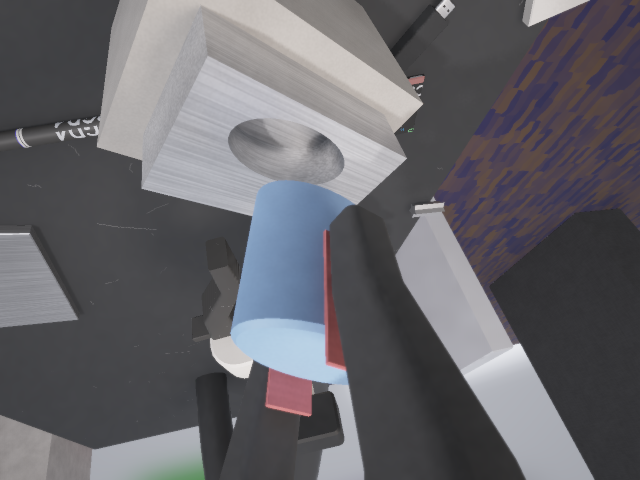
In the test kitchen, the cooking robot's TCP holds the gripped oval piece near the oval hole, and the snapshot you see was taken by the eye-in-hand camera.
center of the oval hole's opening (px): (291, 155)
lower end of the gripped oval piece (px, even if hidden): (319, 216)
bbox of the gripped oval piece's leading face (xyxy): [261, 181, 371, 246]
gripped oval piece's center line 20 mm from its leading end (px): (319, 268)
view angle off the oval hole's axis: 44°
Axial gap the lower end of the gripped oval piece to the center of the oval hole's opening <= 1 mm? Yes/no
no
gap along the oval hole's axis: 18.1 mm
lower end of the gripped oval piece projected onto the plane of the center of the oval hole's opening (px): (305, 172)
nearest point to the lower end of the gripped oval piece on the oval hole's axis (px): (304, 201)
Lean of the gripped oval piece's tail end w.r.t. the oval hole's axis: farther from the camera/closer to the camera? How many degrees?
14° closer
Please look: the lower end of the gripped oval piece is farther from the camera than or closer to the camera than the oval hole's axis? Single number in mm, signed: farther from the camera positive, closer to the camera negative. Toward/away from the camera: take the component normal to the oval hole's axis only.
+8.8
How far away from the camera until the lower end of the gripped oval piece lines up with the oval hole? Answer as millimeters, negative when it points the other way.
-8.8
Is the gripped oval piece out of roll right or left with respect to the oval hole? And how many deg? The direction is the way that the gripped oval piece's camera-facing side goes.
4° left
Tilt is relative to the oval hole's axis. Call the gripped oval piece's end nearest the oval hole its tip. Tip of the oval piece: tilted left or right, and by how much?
Right by 11°
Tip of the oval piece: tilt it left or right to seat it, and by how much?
Left by 11°
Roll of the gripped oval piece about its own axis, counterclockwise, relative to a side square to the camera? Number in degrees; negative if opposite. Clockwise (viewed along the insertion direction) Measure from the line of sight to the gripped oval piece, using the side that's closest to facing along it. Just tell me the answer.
-33
